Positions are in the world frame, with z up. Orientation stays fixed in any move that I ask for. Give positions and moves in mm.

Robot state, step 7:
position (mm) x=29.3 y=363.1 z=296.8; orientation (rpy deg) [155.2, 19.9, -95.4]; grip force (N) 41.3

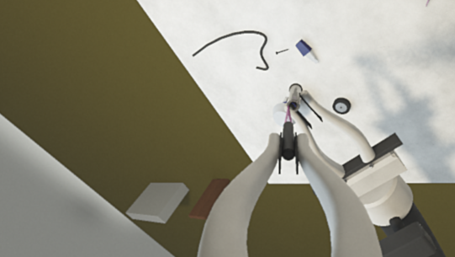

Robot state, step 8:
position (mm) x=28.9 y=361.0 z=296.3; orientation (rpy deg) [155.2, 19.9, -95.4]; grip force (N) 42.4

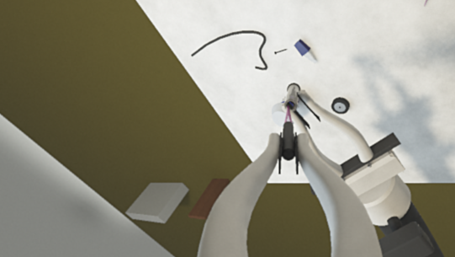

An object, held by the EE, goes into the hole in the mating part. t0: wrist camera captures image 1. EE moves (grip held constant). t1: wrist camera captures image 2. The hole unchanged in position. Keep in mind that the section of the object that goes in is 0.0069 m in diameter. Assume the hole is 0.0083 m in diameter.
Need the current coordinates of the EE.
x=28.9 y=361.0 z=296.3
